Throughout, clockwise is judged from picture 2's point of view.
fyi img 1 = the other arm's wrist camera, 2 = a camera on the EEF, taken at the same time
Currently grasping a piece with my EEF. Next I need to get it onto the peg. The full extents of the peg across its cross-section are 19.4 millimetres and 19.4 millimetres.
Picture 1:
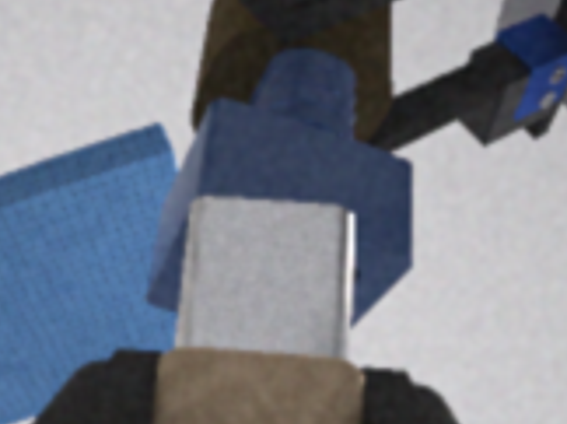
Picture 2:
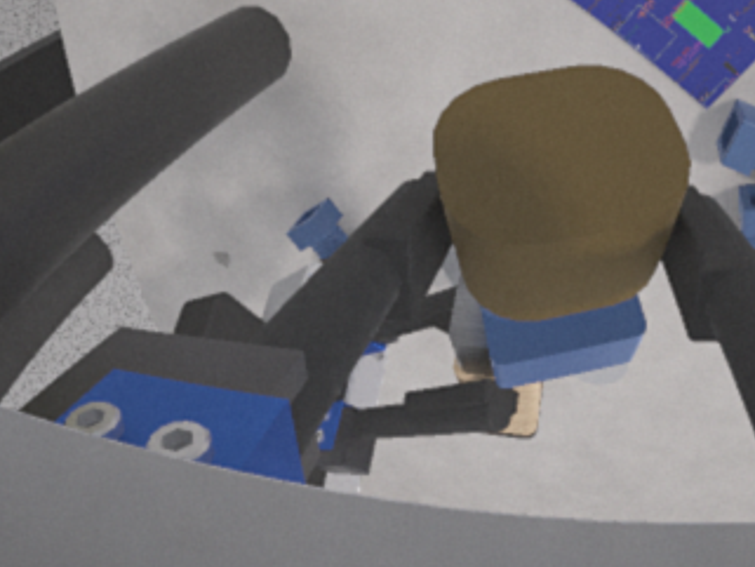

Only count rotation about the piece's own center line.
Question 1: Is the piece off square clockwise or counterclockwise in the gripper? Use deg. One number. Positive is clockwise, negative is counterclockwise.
-16.4
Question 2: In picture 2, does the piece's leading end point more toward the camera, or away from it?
away
